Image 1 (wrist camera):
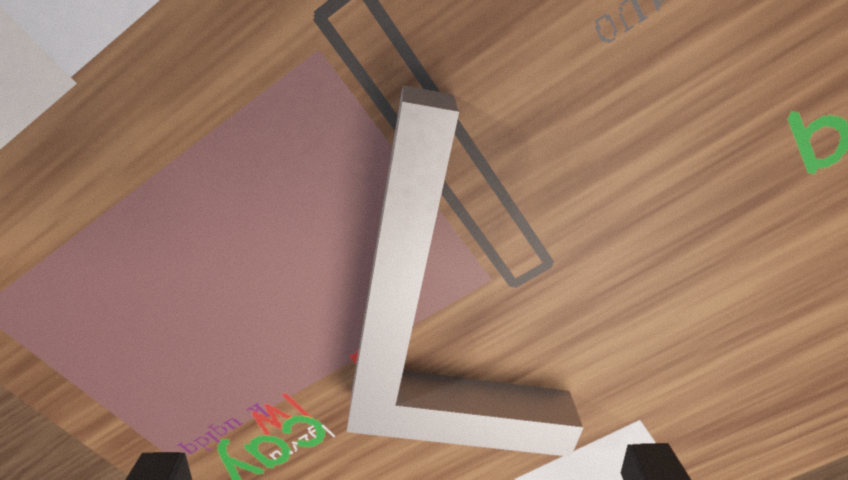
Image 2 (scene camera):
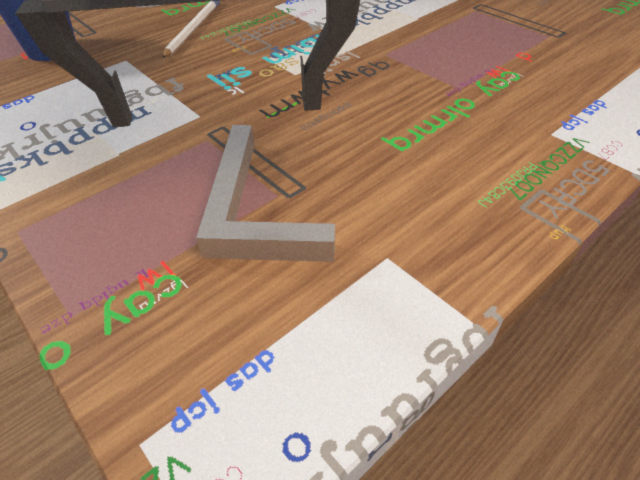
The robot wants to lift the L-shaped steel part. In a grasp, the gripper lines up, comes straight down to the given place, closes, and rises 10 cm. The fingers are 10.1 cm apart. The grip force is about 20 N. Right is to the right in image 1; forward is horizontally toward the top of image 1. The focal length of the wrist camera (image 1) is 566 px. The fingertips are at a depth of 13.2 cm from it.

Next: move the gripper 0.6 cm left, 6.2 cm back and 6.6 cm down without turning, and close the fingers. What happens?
A finger hits the L-shaped steel part on the way in.

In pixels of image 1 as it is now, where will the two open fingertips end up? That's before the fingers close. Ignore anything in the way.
(262, 437) and (523, 433)

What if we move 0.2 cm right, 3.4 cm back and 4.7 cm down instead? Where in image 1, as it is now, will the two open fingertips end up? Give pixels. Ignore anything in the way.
(261, 420) and (563, 415)
